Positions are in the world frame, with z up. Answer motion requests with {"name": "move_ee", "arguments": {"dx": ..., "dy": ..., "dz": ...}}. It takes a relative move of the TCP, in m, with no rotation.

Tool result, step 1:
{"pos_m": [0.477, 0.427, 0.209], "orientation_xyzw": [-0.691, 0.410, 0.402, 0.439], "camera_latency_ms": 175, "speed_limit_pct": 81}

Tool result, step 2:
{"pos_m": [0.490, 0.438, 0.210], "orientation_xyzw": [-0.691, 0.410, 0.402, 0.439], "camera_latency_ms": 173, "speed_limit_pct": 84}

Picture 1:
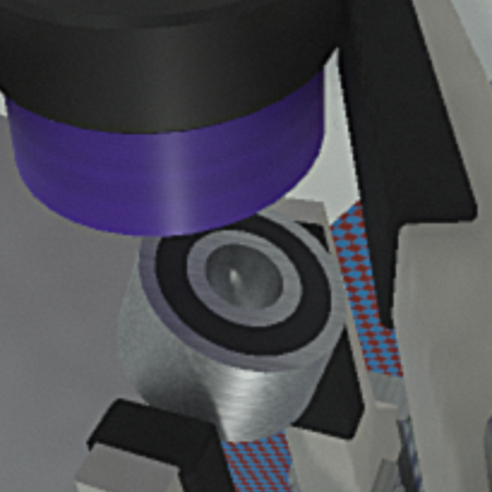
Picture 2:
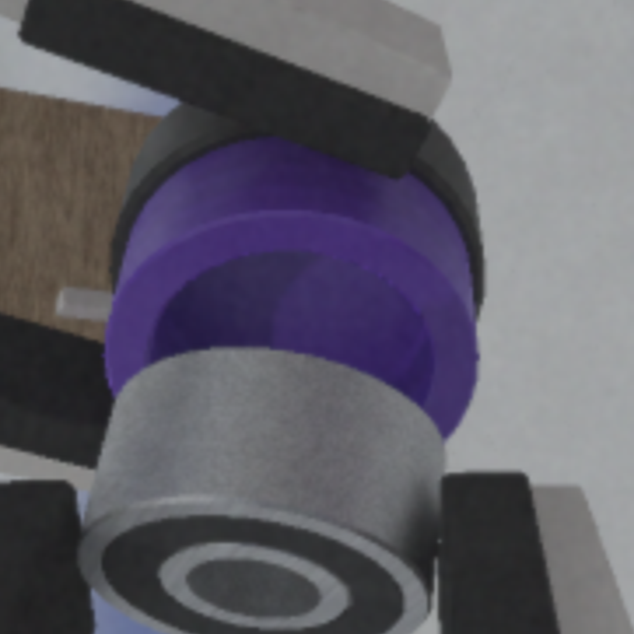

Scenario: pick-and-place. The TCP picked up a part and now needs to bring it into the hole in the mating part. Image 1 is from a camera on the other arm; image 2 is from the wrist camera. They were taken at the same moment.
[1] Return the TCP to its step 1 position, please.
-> {"name": "move_ee", "arguments": {"dx": -0.013, "dy": -0.011, "dz": -0.001}}
